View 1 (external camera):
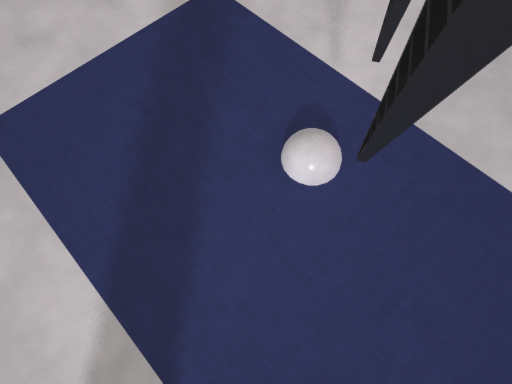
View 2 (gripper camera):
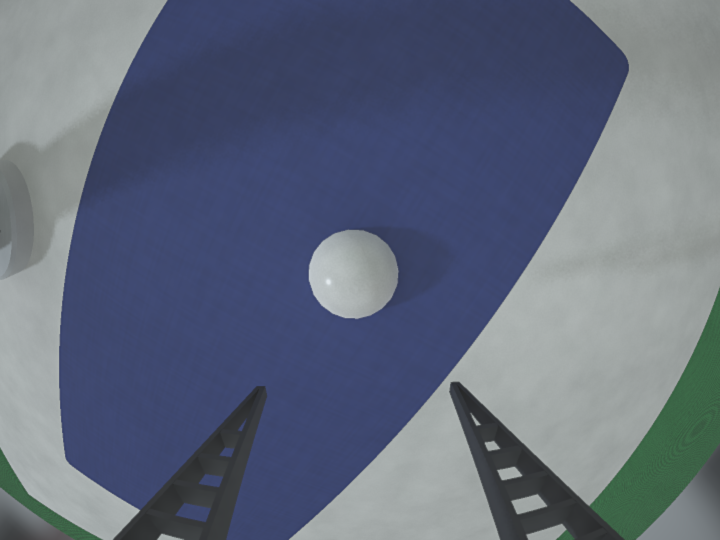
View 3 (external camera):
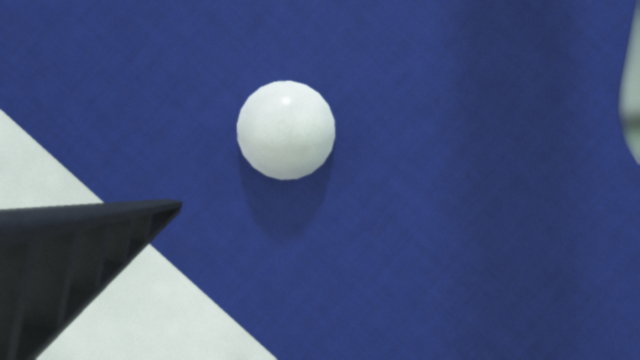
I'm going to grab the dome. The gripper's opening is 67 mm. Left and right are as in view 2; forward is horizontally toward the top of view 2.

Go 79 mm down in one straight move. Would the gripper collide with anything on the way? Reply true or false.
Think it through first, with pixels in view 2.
Path of the gripper's tip: (358, 392) to (356, 305)
Height above the table: 67 mm to -12 mm
After 67 mm, a finger hits the table at (291, 319).
Answer: true
